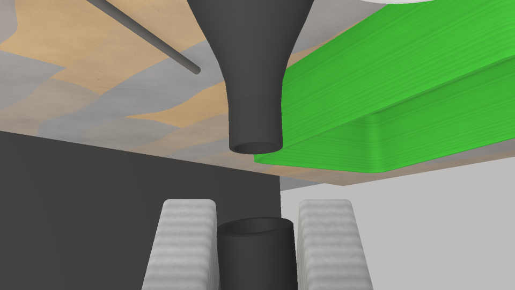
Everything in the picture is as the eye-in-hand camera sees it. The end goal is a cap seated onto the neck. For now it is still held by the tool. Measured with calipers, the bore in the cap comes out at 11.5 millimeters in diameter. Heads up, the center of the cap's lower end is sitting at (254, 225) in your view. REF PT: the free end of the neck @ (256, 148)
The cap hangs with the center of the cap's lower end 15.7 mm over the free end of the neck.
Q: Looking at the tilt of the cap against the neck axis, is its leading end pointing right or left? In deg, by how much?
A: Left, 3°
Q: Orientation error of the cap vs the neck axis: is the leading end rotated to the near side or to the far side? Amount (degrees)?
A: Near side, 18°
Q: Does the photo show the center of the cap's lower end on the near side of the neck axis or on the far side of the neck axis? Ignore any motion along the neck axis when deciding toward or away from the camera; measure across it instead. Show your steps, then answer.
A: Leading end at (254, 225), neck at (256, 148)
Gap along the axis ≈ 15.7 mm
Pushed straight on, it lands at (251, 145)
Its miss has a component of 3.4 px to the near side
Scale that way ≈ 1.2 px/mm
Offset = 3.4 / 1.2 = 2.8 mm
Answer: Near side
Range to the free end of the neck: 10.7 cm
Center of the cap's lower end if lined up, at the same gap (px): (258, 226)
